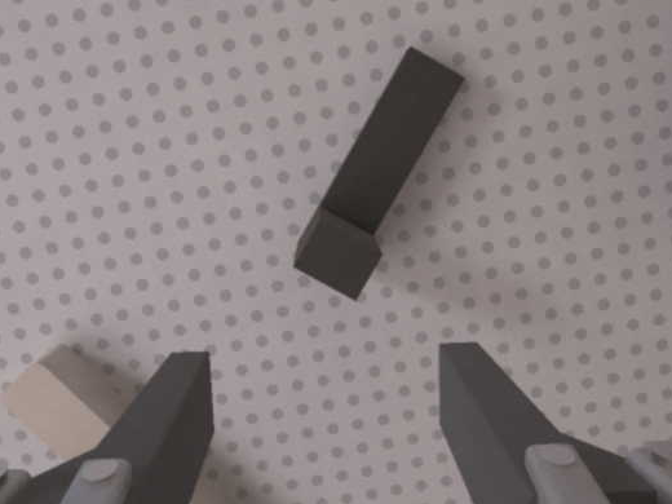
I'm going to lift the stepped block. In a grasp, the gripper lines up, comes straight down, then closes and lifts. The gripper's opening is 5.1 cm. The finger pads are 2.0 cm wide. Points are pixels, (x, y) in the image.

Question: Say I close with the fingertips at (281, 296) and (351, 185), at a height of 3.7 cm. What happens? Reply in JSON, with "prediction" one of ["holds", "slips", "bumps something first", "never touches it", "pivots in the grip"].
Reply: {"prediction": "holds"}
